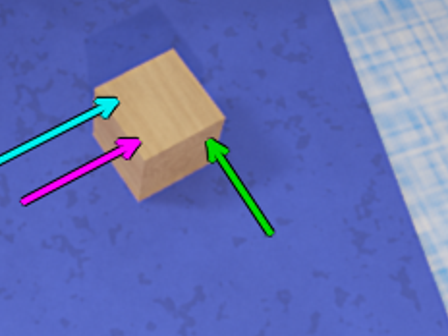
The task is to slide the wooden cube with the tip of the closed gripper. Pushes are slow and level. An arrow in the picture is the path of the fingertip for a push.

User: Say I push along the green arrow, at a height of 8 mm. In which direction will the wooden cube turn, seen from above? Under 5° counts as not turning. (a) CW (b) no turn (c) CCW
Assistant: c
